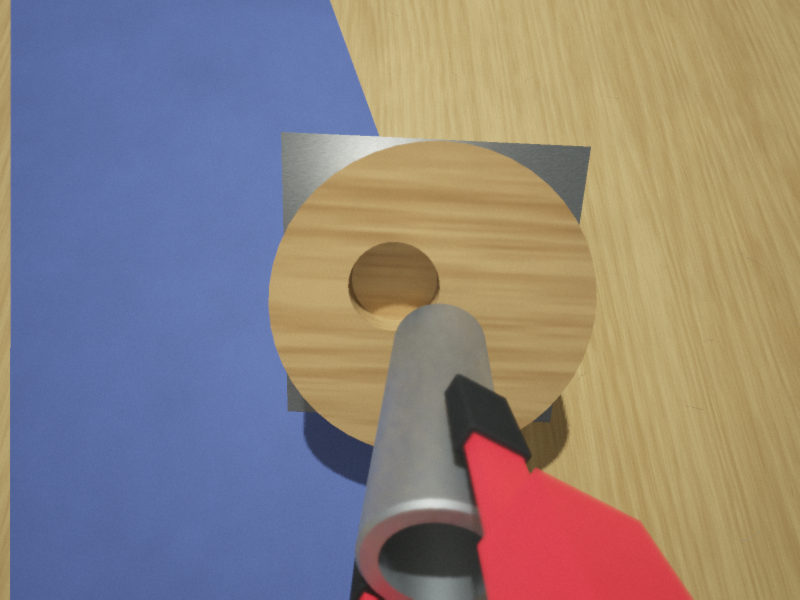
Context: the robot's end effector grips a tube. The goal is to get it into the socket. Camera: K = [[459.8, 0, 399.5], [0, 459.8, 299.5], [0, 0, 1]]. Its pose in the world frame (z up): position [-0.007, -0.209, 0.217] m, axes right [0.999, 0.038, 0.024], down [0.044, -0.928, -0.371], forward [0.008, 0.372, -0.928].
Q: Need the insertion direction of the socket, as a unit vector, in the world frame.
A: [0.00, 0.61, -0.79]
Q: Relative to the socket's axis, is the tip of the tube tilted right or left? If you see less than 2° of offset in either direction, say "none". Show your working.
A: Tip at (439, 345)
50 mm back along its center line: (438, 448)
If it were straight, that would be at (455, 421)
The difference has a component of 19.0 px left
At about 4.16 px/mm, that's 19.0 / 4.16 = 4.6 mm
Its rear end leans asin(4.6 / 50) = 5° that way, so its tip points right
=> Right
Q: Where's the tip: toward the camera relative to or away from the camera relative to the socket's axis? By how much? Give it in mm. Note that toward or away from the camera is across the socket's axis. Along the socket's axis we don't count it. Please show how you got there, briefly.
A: Tip at (439, 345), socket at (393, 287)
Gap along the axis ≈ 9.0 mm
Pushed straight in, it lands at (437, 336)
Its miss has a component of 52.4 px away from the camera
Scale that way ≈ 2.69 px/mm
Offset = 52.4 / 2.69 = 19.5 mm
=> Away, 19.5 mm
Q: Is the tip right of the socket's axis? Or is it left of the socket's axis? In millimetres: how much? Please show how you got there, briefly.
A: Tip at (439, 345), socket at (393, 287)
Gap along the axis ≈ 9.0 mm
Pushed straight in, it lands at (437, 336)
Its miss has a component of 38.5 px right
Scale that way ≈ 2.81 px/mm
Offset = 38.5 / 2.81 = 13.7 mm
=> Right, 13.7 mm
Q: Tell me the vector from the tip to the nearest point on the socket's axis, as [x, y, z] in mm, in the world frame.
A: [-16.4, 13.7, 10.5]
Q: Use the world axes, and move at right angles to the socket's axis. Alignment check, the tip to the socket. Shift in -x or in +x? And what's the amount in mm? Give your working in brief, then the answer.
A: Move right ≈ -13.7 mm, along [0.99, 0.12, 0.09]
Move away from the camera ≈ -19.5 mm, along [0.15, -0.79, -0.60]
x: -13.7 × 0.99 + -19.5 × 0.15 = -16.5 mm
=> -x, 16.5 mm
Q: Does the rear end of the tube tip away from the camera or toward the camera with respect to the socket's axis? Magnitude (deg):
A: Away, 9°
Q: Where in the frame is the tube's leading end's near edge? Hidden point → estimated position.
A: (435, 303)
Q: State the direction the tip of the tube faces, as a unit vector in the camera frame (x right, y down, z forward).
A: [0.08, -0.42, 0.91]
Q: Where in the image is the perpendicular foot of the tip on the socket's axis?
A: (393, 294)
